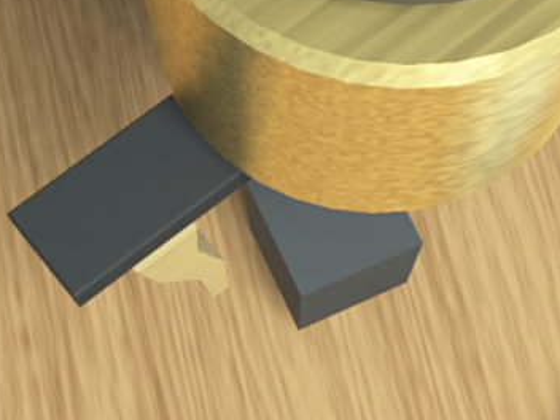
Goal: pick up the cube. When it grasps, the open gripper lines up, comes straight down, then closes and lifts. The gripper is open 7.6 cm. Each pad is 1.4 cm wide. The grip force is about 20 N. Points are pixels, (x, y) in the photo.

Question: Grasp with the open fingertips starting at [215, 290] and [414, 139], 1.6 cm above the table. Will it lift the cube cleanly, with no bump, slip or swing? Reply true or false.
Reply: true
